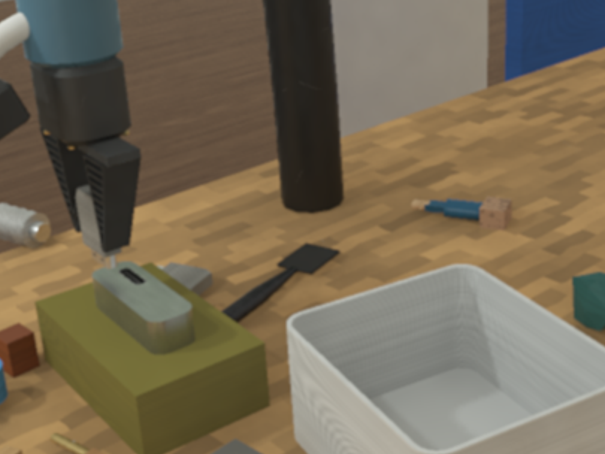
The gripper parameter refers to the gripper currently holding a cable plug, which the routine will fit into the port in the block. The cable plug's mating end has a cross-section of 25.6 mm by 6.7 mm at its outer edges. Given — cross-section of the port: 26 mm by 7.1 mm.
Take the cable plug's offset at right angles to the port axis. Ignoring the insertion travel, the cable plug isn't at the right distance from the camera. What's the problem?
It's too far from the camera.

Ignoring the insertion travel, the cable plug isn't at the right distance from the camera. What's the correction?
Bring it closer to the camera.

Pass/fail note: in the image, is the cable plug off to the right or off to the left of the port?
Off to the left
